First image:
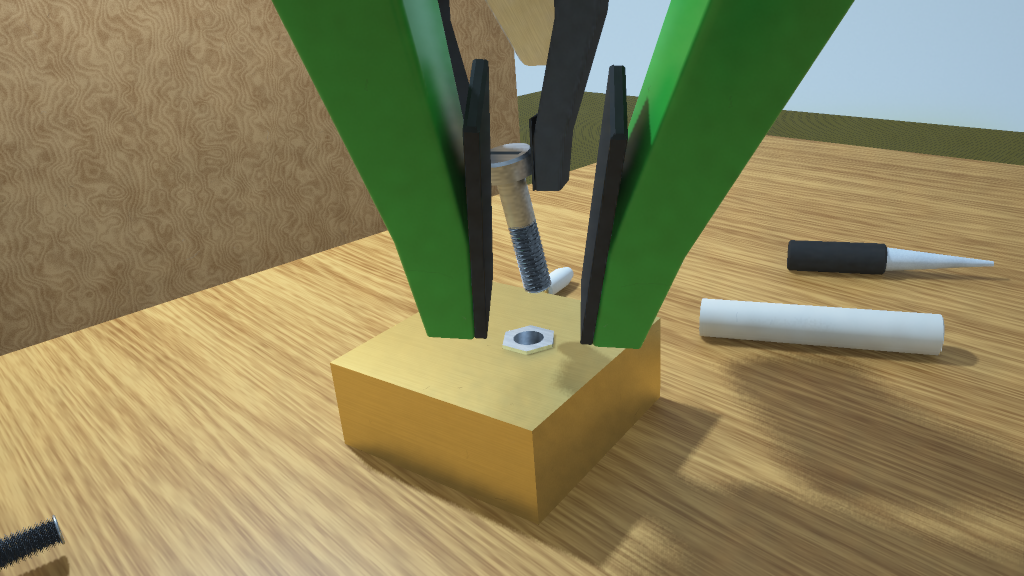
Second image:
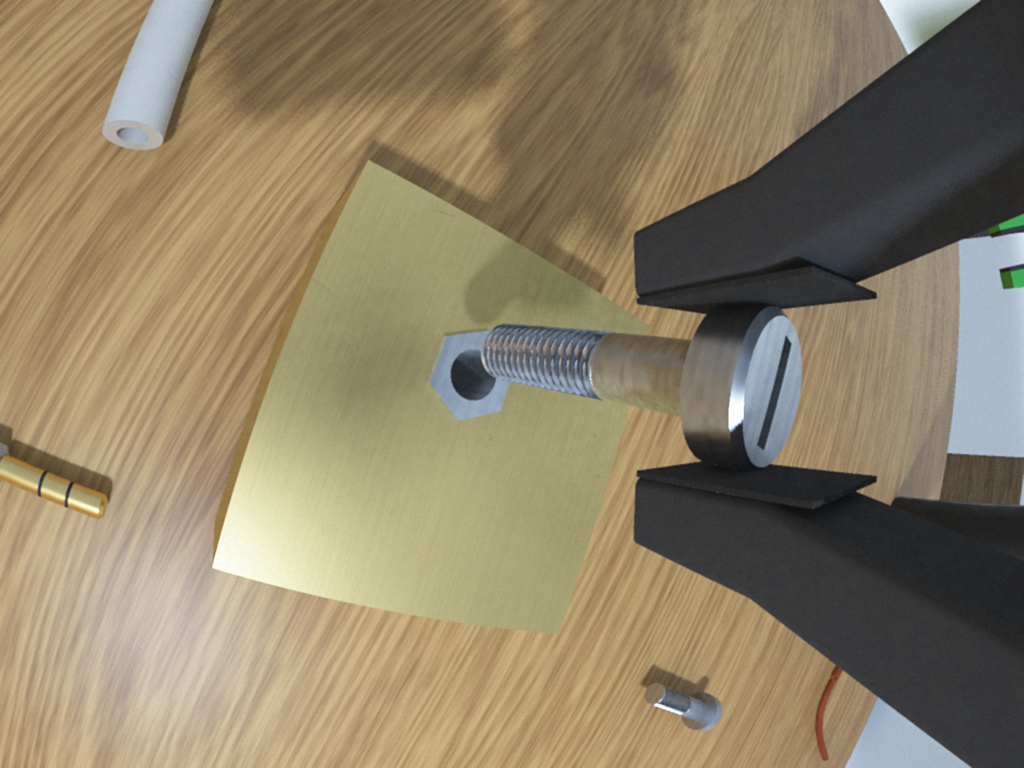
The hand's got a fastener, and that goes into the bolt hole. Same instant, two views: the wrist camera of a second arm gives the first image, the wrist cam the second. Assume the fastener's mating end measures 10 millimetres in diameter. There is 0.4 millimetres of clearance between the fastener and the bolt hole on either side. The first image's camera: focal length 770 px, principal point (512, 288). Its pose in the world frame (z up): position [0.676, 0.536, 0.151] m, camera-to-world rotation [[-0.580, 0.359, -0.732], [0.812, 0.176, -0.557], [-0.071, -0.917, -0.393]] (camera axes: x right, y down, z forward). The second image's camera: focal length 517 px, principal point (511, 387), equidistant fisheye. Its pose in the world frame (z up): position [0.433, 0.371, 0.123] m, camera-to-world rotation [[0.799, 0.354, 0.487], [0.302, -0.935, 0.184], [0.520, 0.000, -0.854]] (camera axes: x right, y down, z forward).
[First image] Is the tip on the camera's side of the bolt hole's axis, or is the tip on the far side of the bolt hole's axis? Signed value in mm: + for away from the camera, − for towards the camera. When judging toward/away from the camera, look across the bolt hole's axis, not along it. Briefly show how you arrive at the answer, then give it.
The first image: tip at (538, 286), bolt hole at (528, 337)
The second image: tip at (502, 351), bolt hole at (473, 374)
Let g be the gap along the axis, d the offset away from the first image's camera, and s the offset to the right in the first image
s ≈ 4.6 mm
In the first image it looks 17.5 mm out along the axis: 0.89 g + 0.45 d = 17.5
In the second image it looks 5.2 mm out along the axis: 0.46 g - 0.87 d - 0.18 s = 5.2
Solving: g = 18.3 mm, d = 2.7 mm
Final answer: +2.7
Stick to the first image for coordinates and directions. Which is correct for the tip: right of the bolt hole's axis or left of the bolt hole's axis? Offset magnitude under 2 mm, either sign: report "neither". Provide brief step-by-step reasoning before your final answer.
Tip at (538, 286), bolt hole at (528, 337)
Gap along the axis ≈ 18.3 mm
Pushed straight in, it lands at (541, 333)
Its miss has a component of 12.8 px right
Scale that way ≈ 2.8 px/mm
Offset = 12.8 / 2.8 = 4.6 mm
Final answer: Right
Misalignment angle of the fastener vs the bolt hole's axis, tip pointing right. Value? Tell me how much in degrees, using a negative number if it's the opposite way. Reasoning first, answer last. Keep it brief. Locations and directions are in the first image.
Tip at (538, 286)
50 mm back along its center line: (503, 153)
If it were straight, that would be at (529, 145)
The difference has a component of 25.7 px left
At about 3.11 px/mm, that's 25.7 / 3.11 = 8.3 mm
Its tail end leans asin(8.3 / 50) = 10° that way, so its tip points right
Final answer: +10
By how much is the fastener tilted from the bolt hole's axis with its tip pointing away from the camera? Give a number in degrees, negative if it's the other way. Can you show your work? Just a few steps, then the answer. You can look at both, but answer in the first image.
If it were straight, the fastener would be seen about 67° from end-on
It's seen about 62° from end-on
Its tail end leans 67 - 62 = 5° towards the camera, so its tip points away from the camera
Final answer: +5
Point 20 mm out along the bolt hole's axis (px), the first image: (524, 286)
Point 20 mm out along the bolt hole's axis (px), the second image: (525, 372)
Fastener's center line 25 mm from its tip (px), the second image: (610, 366)
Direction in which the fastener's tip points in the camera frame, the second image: [-0.62, -0.14, 0.77]
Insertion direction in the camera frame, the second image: [-0.52, 0.00, 0.85]
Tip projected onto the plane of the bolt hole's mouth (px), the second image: (457, 356)
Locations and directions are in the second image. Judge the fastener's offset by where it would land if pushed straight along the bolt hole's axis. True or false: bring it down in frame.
True
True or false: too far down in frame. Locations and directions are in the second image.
False
